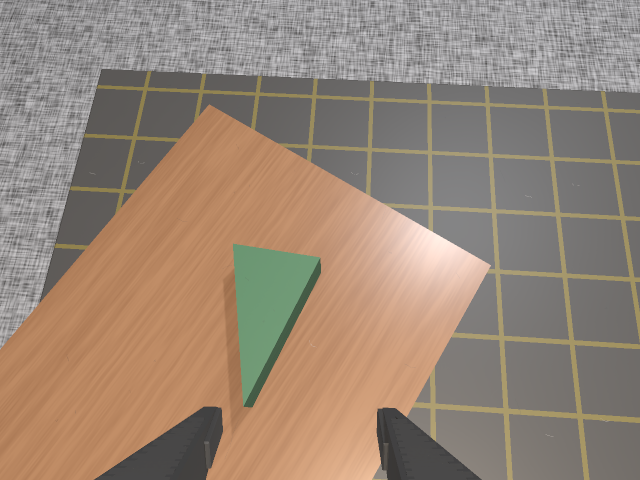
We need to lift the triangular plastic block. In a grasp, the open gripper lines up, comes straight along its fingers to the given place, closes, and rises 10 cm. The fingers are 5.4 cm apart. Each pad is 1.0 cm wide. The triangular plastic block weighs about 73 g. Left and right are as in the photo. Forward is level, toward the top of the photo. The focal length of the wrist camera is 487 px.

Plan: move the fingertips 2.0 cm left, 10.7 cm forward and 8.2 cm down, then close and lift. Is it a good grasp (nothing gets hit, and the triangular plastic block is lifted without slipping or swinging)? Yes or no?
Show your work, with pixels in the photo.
Open fingertips: [229, 222] and [321, 222]
Their height above the table: 4.8 cm
Way in: clear.
Between the pads: nothing. They close 2.1 cm to the side of it.
Answer: No

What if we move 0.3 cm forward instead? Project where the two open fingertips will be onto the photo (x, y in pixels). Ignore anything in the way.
[223, 408] and [376, 409]

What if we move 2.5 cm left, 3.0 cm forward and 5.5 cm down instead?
[199, 352] and [311, 352]

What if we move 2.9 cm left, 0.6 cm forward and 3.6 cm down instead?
[172, 402] and [299, 403]

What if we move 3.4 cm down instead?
[239, 418] and [369, 419]

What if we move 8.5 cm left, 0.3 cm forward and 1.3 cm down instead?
[6, 410] and [147, 411]
